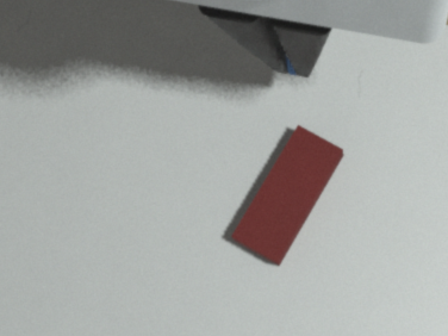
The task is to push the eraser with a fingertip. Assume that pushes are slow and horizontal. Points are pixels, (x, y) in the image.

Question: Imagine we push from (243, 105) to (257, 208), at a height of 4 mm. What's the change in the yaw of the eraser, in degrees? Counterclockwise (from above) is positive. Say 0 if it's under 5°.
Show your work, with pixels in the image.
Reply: In the image, it goes mostly down.
The center of mass is at (288, 195).
The push's line passes left of the center of mass.
Pushing down, left of the center of mass, turns it counterclockwise.
Answer: 19
